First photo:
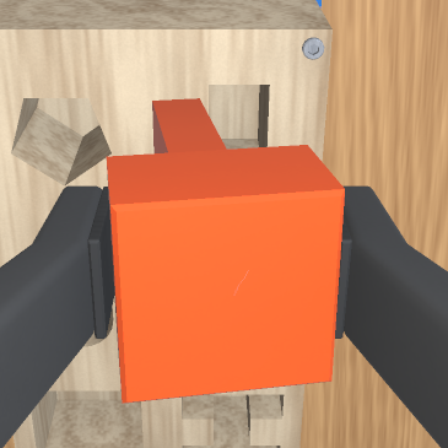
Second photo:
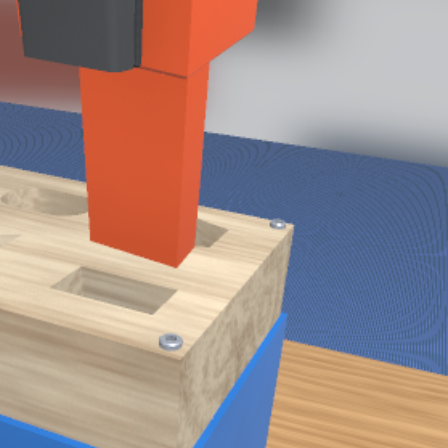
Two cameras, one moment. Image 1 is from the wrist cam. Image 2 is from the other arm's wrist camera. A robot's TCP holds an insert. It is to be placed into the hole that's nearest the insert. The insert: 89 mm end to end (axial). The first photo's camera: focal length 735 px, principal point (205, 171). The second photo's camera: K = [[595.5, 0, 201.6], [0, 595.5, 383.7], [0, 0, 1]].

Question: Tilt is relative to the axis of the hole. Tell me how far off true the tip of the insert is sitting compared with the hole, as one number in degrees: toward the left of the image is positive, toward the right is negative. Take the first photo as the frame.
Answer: 9°
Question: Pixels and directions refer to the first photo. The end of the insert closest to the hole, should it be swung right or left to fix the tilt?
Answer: It should be swung right.
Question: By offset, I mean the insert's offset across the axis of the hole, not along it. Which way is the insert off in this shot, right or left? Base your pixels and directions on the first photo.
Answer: It's off to the left.
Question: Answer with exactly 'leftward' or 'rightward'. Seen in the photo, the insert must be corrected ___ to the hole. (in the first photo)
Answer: rightward
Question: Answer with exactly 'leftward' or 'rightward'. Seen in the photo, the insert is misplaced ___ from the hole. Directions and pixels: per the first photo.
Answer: leftward
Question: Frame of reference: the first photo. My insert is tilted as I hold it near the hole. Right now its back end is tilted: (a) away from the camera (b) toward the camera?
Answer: b
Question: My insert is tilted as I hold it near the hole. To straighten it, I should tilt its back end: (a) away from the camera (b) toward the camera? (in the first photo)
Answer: a
